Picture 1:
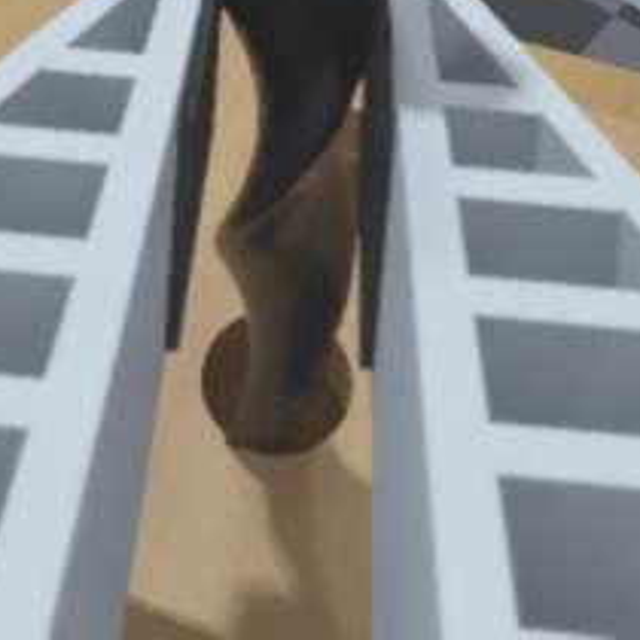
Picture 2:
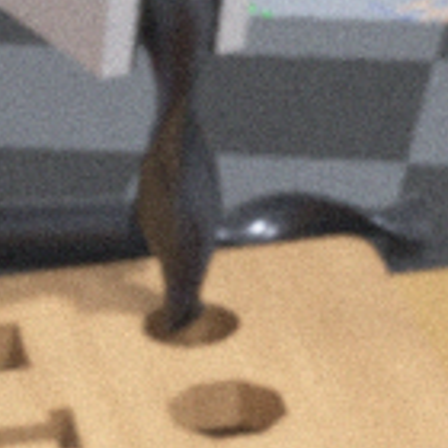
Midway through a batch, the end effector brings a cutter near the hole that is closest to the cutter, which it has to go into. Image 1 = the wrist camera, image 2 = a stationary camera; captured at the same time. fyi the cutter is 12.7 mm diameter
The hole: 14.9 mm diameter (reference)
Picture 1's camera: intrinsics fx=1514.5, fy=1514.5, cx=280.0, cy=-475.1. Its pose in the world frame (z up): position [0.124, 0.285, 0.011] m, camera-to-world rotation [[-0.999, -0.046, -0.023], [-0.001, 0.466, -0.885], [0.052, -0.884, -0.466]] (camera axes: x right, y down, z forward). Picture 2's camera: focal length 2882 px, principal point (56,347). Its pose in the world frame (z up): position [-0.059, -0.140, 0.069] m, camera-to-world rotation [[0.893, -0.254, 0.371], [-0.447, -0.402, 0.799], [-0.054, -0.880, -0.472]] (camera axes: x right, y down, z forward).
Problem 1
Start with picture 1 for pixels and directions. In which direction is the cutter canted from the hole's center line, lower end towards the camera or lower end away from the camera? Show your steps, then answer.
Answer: If it were straight, the cutter would be seen about 32° from end-on
It's seen about 30° from end-on
Its top leans 32 - 30 = 2° towards the camera, so its lower end points away from the camera
Answer: away
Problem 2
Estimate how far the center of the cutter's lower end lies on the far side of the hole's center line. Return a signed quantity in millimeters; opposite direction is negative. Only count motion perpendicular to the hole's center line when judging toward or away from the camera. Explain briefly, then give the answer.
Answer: Picture 1: lower end at (276,399), hole at (276,379)
Picture 2: lower end at (183,315), hole at (190,324)
Let g be the gap along the axis, d the offset away from picture 1's camera, and s the offset to the right in picture 1
s ≈ 0.1 mm
In picture 1 it looks -1.7 mm out along the axis: 0.54 g + 0.84 d = -1.7
In picture 2 it looks 1.4 mm out along the axis: 0.88 g - 0.43 d - 0.19 s = 1.4
Solving: g = 0.5 mm, d = -2.3 mm
Answer: -2.3
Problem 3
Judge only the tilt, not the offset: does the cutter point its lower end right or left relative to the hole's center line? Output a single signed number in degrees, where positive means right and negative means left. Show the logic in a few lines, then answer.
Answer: Lower end at (276,399)
50 mm back along its center line: (294,38)
If it were straight, that would be at (307,17)
The difference has a component of 11.2 px left
At about 12.54 px/mm, that's 11.2 / 12.54 = 0.9 mm
Its top leans asin(0.9 / 50) = 1° that way, so its lower end points right
Answer: 1
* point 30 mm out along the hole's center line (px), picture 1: (294,167)
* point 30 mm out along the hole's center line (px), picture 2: (183,138)
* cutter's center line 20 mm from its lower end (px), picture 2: (178,190)
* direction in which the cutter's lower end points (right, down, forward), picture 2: [0.05, 0.90, 0.43]
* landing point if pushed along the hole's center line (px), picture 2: (183,317)
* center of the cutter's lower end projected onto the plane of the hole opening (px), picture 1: (276,402)
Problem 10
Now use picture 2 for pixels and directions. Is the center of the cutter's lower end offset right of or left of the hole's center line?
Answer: left
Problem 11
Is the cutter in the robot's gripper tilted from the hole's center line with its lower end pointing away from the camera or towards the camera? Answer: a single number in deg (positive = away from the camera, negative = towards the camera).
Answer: -3
